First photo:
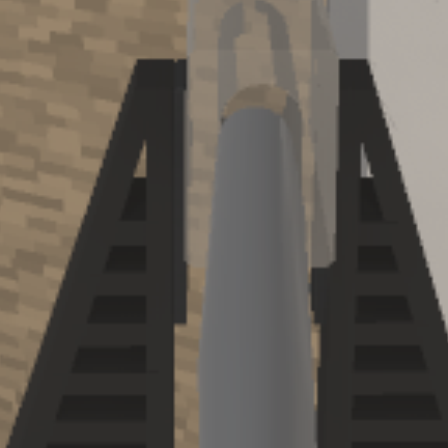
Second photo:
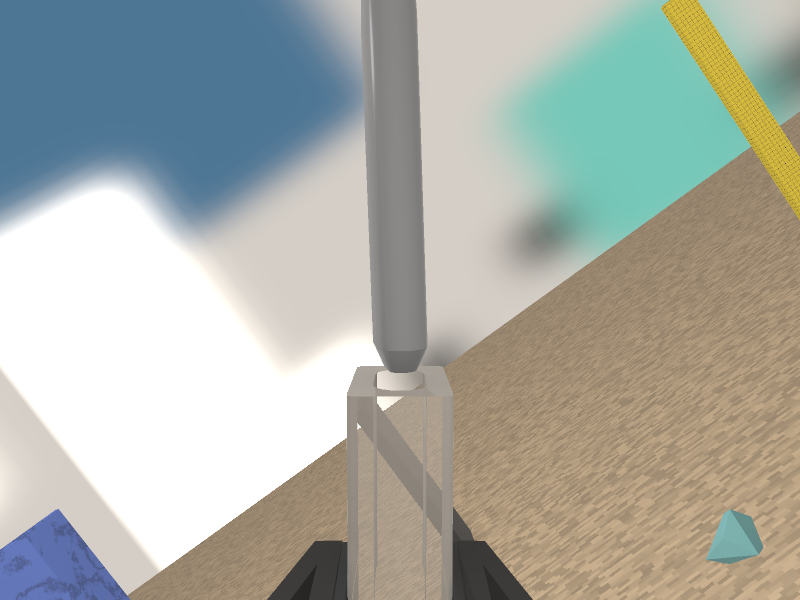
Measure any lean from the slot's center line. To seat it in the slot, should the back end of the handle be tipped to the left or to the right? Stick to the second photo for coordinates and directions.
right
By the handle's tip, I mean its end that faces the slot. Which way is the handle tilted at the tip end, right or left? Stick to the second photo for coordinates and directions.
Right
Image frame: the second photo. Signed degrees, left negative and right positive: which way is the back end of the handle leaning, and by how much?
-2°
